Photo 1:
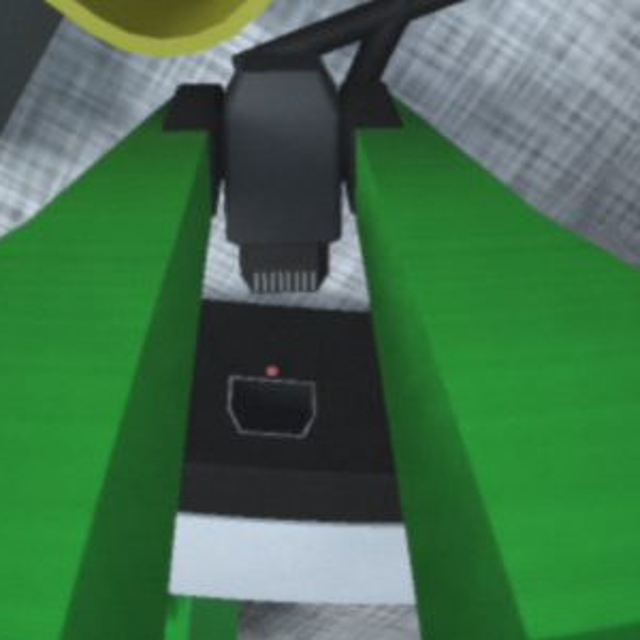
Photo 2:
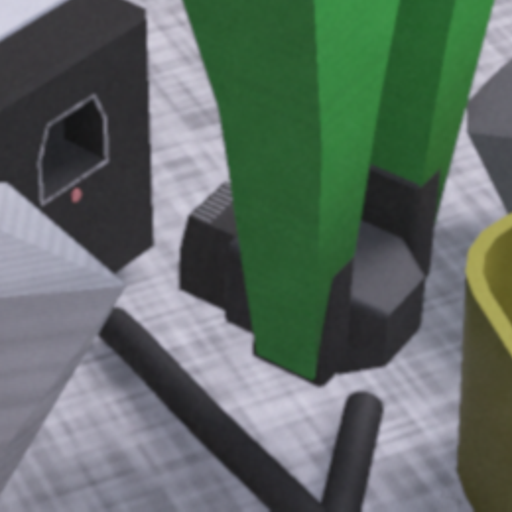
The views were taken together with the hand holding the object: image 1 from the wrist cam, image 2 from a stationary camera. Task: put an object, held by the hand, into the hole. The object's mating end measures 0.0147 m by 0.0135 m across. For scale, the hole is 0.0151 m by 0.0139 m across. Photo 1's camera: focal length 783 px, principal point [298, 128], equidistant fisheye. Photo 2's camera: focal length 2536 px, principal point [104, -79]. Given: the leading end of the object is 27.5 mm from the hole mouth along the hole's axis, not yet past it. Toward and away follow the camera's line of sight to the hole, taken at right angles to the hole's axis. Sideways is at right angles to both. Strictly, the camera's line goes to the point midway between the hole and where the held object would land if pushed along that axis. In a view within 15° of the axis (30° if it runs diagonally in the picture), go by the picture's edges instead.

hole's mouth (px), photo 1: [272, 406]
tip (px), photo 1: [284, 271]
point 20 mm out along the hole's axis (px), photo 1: [283, 321]
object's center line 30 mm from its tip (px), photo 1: [281, 100]
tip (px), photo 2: [204, 231]
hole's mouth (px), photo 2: [72, 146]
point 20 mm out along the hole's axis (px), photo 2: [165, 194]
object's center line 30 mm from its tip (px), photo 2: [369, 306]
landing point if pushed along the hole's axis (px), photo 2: [76, 164]
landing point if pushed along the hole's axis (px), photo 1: [269, 391]
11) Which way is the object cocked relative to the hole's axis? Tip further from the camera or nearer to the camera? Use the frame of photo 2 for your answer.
nearer
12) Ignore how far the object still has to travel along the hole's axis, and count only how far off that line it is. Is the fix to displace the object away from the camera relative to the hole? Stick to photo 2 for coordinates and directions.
No
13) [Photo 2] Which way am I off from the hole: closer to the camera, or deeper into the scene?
Deeper into the scene.
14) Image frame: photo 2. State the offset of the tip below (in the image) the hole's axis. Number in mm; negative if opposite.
2
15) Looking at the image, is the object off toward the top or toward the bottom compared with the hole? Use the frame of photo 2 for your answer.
It's off toward the bottom of the image.
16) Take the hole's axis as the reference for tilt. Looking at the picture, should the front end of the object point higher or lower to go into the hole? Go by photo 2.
higher
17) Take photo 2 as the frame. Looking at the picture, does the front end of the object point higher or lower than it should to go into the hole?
lower
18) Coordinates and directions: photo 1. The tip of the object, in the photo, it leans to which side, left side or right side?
right
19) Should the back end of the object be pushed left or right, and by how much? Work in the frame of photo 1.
Right, 7°
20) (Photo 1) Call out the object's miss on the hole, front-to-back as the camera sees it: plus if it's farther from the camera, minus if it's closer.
+4 mm
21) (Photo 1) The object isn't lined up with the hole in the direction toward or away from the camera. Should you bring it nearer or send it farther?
Nearer
